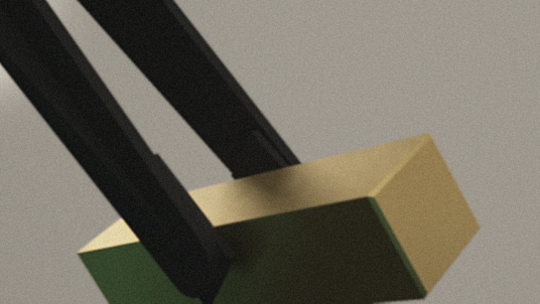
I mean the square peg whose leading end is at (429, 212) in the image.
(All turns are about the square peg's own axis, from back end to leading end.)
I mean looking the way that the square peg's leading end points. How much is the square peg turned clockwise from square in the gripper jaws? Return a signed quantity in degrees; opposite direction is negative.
20

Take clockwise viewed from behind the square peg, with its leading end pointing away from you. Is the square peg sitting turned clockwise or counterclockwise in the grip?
Clockwise

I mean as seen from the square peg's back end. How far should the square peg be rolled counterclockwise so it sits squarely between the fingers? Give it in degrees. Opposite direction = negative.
20
